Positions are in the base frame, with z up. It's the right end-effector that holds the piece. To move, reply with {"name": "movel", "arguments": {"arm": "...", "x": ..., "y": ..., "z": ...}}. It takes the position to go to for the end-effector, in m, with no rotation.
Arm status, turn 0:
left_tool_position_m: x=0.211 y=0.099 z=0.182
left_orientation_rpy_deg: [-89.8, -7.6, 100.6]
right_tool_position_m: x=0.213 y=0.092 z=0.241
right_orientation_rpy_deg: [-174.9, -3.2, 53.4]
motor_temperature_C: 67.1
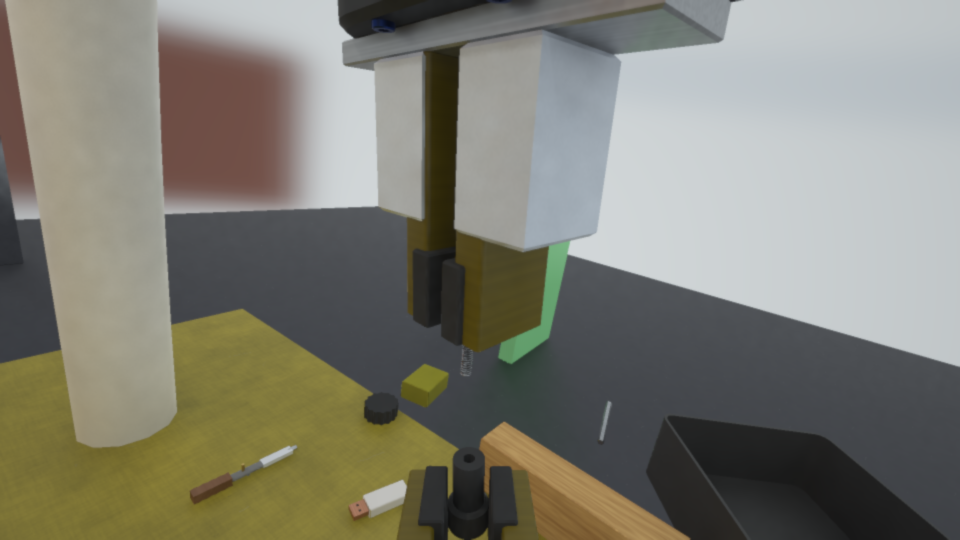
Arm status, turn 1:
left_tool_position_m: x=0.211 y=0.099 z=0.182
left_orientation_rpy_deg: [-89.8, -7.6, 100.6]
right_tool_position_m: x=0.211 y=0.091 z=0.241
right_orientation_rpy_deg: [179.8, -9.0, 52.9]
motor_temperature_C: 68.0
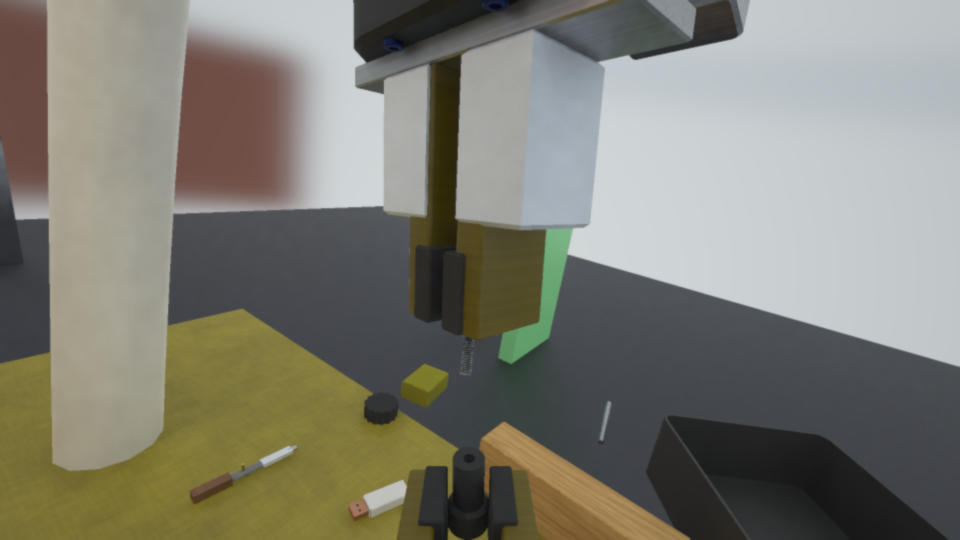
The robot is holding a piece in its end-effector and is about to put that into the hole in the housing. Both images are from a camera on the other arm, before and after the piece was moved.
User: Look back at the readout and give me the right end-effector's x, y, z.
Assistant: x=0.211 y=0.091 z=0.241
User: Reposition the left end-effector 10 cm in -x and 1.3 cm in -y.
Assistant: {"name": "movel", "arguments": {"arm": "left", "x": 0.111, "y": 0.086, "z": 0.182}}
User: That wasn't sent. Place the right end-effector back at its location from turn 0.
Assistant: {"name": "movel", "arguments": {"arm": "right", "x": 0.213, "y": 0.092, "z": 0.241}}
